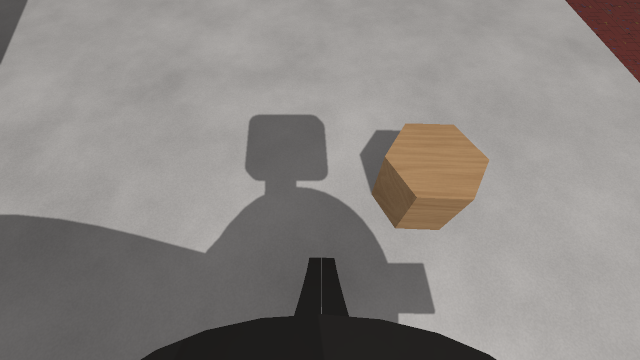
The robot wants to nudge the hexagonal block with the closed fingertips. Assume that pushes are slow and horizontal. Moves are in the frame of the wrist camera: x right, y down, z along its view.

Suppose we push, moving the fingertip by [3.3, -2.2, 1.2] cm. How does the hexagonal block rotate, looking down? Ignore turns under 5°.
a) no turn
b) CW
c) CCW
a
